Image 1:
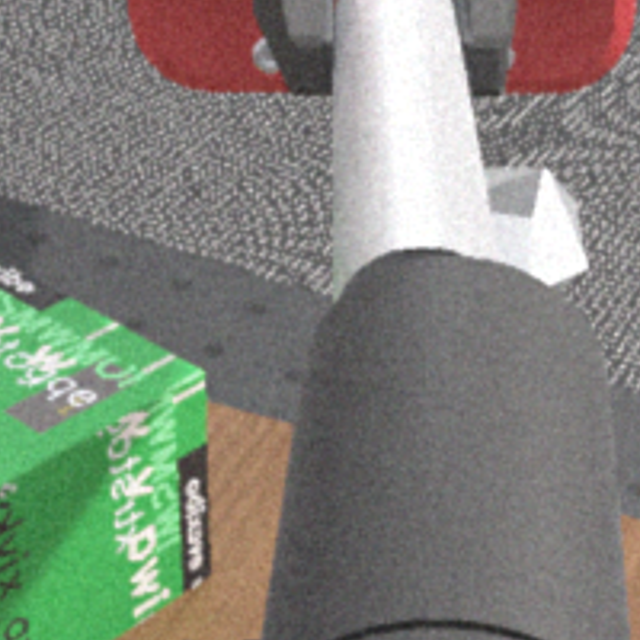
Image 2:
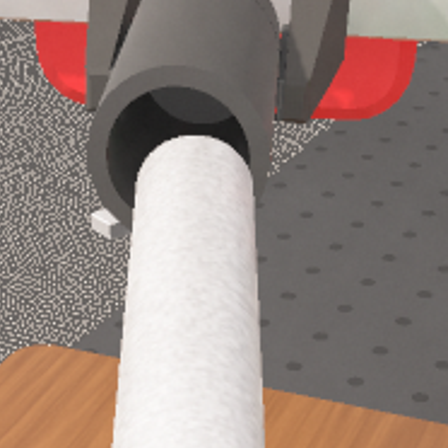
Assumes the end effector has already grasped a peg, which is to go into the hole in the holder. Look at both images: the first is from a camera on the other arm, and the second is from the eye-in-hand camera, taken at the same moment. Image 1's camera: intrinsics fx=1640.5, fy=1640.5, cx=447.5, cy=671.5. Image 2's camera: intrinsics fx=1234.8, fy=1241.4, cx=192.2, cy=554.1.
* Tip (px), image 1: (421, 328)
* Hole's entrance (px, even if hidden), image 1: (454, 392)
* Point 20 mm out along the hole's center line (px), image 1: (459, 259)
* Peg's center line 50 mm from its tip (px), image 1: (401, 106)
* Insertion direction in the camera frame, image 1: [-0.02, 0.69, -0.72]
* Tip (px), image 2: (194, 191)
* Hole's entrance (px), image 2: (177, 159)
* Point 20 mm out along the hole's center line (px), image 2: (161, 227)
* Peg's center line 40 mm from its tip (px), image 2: (190, 392)
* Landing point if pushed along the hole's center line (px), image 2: (200, 162)
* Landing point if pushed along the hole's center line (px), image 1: (416, 393)
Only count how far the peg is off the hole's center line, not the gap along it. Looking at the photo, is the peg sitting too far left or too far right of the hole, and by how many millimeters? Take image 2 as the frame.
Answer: Too far right, 2.9 mm
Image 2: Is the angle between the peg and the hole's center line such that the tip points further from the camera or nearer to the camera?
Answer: Nearer
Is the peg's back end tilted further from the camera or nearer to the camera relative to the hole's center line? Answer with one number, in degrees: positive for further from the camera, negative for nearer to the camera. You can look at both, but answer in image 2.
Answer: 4
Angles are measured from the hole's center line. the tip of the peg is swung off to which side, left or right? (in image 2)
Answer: left
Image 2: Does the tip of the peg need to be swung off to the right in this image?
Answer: Yes.
